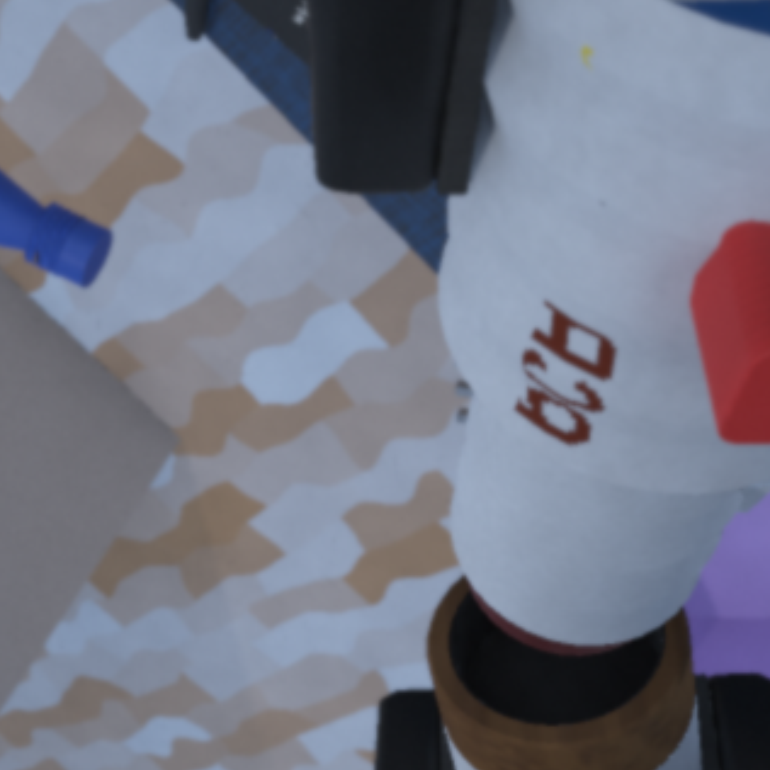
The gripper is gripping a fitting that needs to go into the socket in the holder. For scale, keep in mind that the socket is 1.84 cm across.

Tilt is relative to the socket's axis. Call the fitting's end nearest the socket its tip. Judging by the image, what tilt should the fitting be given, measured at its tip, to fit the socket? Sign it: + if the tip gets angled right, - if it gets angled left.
12°

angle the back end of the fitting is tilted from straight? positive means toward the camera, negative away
+17°

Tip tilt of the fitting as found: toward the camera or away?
As found, the tip is tilted 17° away from the camera.

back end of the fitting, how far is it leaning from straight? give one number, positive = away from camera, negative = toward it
-17°

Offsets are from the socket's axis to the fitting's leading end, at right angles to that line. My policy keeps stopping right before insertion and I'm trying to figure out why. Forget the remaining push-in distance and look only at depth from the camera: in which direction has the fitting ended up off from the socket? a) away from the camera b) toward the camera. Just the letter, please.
a

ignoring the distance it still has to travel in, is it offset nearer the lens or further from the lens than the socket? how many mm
further from the lens, 1.6 mm

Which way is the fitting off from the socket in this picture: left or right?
right
